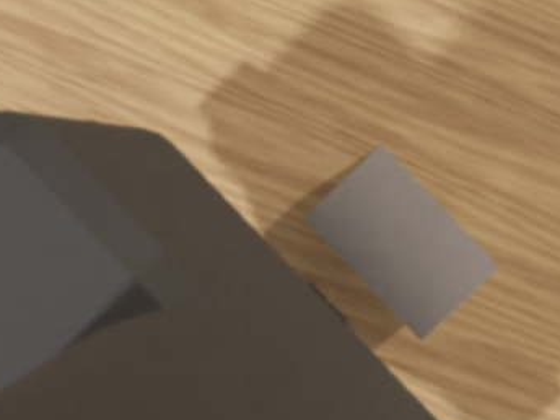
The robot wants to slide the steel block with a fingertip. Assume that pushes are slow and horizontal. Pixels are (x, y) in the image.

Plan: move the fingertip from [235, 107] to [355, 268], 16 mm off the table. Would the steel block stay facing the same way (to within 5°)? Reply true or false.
false
